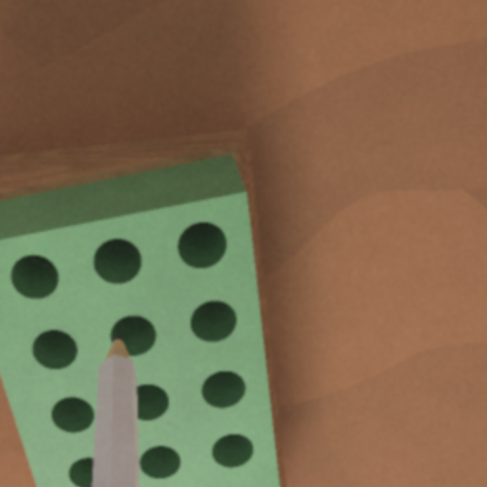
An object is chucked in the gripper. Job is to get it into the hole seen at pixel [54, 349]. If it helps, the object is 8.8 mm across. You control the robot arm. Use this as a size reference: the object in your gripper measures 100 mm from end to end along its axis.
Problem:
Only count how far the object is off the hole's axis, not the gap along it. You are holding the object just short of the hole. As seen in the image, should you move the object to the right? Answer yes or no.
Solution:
No
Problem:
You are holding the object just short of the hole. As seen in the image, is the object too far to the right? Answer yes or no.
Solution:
Yes
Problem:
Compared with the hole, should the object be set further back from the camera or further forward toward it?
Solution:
Further back
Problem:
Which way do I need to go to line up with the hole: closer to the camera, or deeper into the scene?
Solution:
Deeper into the scene.
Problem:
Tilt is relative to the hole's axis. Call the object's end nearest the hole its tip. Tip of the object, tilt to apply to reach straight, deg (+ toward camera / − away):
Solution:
2°
